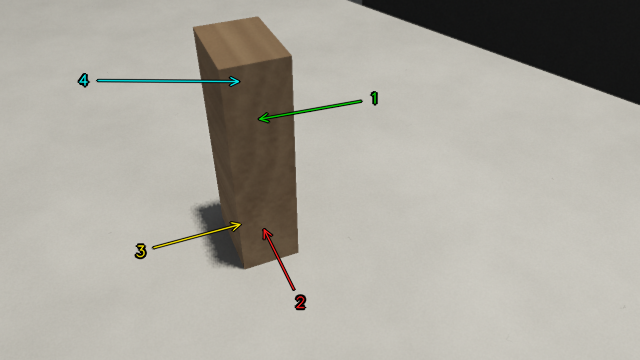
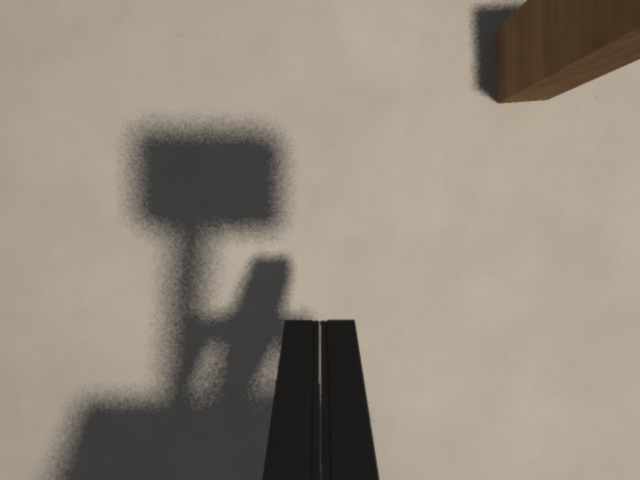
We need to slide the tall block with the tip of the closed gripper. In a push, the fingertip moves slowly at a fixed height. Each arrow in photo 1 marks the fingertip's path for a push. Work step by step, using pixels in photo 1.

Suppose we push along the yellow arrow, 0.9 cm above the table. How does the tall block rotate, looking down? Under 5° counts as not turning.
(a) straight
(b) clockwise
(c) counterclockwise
Center of mass: (250, 151)
Path: (153, 247) to (239, 224)
The line of the push goes through the center of mass.
That leaves almost no lever to turn it.
Answer: a
